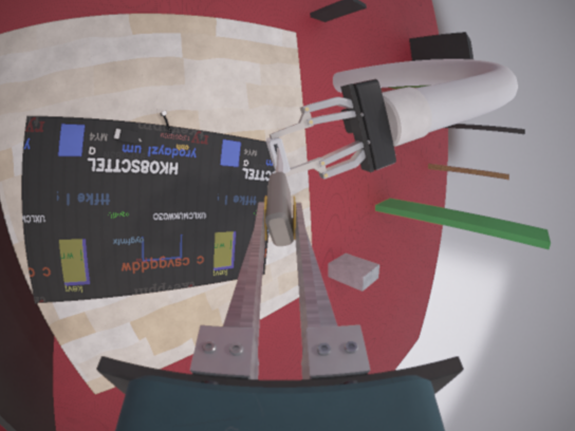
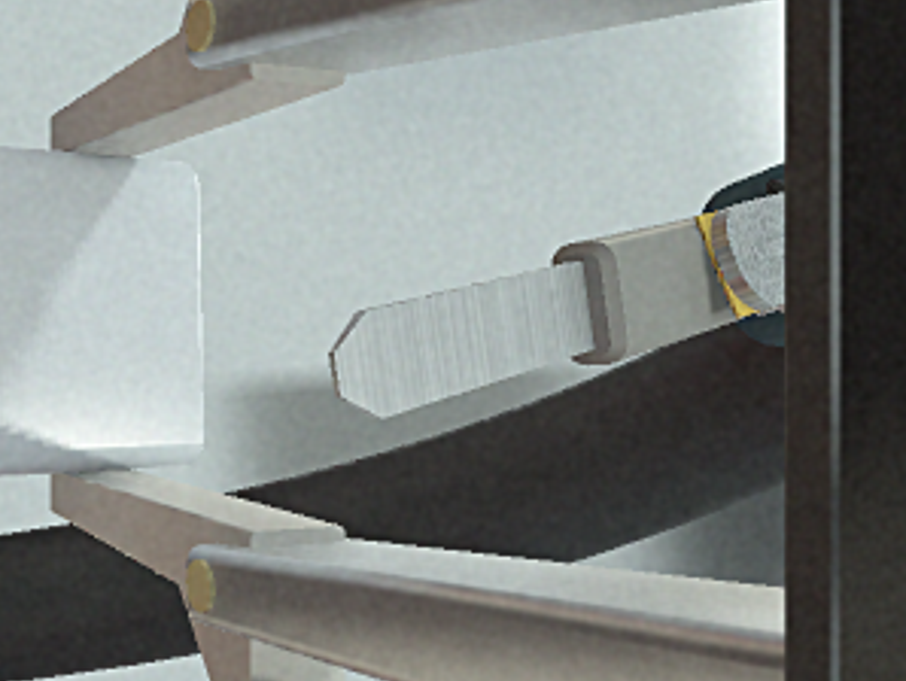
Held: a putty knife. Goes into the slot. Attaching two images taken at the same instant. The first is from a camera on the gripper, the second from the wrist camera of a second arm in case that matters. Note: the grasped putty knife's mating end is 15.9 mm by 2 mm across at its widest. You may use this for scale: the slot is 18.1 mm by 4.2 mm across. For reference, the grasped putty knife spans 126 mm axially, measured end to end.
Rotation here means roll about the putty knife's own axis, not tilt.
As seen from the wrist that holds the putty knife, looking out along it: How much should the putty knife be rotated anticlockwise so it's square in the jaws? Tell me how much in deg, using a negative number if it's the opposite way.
-14.4

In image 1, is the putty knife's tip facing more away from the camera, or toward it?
away

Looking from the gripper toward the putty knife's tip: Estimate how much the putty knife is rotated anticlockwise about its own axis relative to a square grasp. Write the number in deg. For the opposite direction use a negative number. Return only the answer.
14.4

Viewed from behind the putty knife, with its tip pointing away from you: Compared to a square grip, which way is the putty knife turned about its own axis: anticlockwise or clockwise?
anticlockwise
